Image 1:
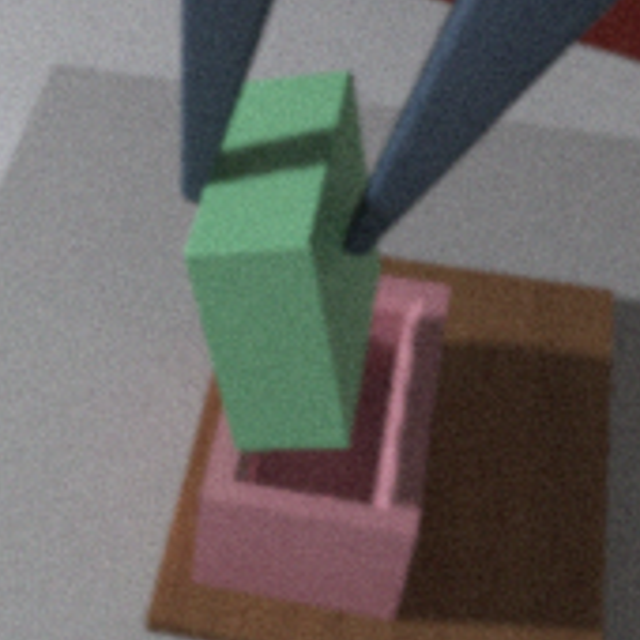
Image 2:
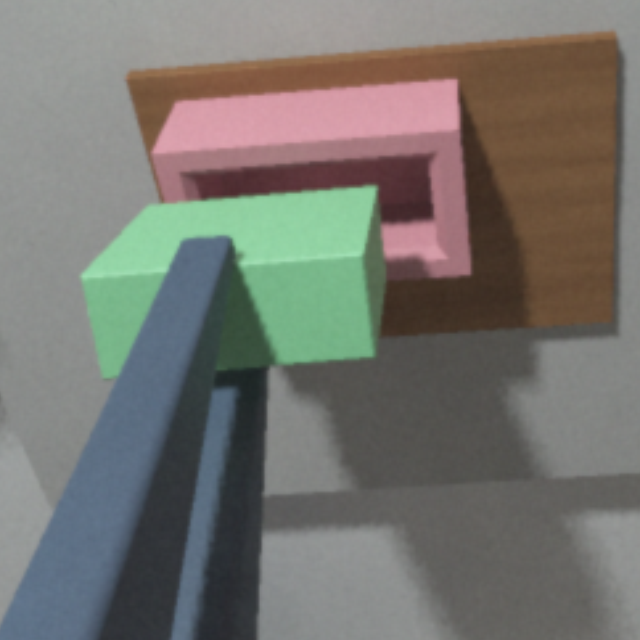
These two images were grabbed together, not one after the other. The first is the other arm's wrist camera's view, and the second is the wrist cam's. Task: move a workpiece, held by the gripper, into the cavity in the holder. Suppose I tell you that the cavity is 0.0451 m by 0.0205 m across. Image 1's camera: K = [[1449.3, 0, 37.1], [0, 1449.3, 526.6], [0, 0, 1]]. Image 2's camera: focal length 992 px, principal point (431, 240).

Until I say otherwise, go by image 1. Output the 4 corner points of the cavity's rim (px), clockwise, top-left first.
(291, 286), (409, 304), (378, 497), (247, 474)
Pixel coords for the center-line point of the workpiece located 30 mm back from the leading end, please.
(279, 196)
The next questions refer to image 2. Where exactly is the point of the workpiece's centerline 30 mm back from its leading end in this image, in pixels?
(238, 301)
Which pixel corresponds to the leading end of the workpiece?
(268, 239)
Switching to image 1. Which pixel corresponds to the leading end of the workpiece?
(311, 356)
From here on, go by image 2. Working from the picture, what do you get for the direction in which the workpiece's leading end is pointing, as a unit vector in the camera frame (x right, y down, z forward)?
[0.00, -0.32, 0.95]
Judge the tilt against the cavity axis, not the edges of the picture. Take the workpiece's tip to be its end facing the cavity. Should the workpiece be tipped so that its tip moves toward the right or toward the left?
Its tip should move toward the left.
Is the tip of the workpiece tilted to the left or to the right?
The tip is tilted to the right.
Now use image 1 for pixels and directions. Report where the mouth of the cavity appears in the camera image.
(332, 385)
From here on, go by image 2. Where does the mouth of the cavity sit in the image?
(317, 216)
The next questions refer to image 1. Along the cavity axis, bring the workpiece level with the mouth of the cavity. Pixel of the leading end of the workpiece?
(302, 412)
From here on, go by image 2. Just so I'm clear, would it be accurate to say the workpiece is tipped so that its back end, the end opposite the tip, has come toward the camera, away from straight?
Yes
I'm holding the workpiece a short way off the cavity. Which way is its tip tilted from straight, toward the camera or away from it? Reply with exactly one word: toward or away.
away
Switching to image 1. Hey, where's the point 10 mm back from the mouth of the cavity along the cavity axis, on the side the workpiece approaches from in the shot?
(340, 340)
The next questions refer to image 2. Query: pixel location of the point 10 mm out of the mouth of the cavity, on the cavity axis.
(312, 245)
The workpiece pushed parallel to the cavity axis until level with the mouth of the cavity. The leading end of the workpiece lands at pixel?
(277, 203)
